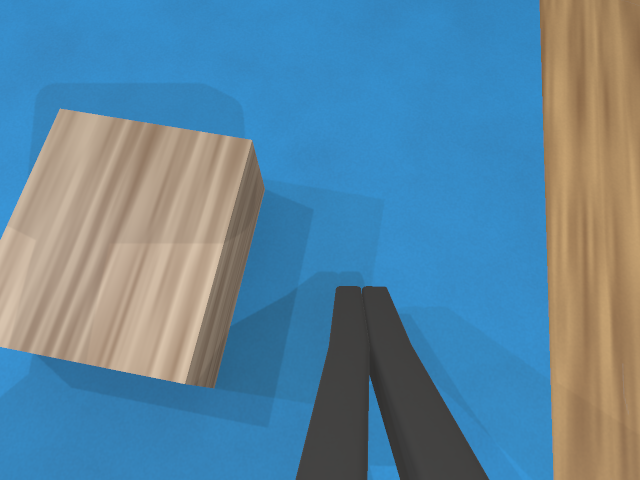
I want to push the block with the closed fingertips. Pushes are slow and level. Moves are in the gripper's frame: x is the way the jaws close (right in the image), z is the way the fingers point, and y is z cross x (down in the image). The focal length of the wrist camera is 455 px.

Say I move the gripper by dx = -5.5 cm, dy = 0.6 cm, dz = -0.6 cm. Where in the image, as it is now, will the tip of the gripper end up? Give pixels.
(132, 337)

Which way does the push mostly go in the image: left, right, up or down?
left

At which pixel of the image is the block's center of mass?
(138, 250)

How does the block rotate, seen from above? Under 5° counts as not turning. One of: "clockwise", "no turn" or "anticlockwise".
clockwise

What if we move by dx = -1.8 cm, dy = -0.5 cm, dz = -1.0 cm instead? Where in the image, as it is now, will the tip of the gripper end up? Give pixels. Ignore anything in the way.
(285, 307)

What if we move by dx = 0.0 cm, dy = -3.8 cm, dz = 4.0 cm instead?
(355, 118)
